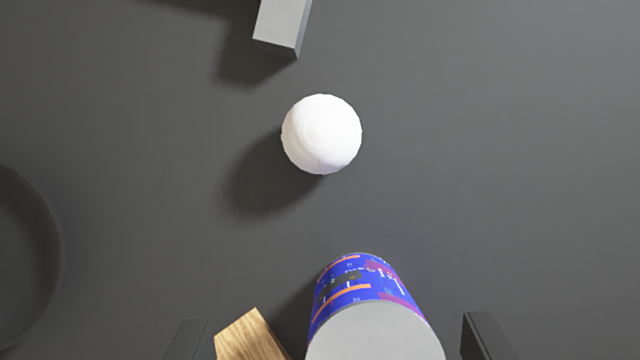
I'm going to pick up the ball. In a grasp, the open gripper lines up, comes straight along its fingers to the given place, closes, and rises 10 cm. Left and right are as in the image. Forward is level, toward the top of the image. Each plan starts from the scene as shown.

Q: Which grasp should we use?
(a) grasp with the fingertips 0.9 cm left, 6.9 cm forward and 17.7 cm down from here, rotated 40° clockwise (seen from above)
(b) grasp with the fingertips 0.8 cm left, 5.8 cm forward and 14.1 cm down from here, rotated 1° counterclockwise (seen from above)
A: (a)
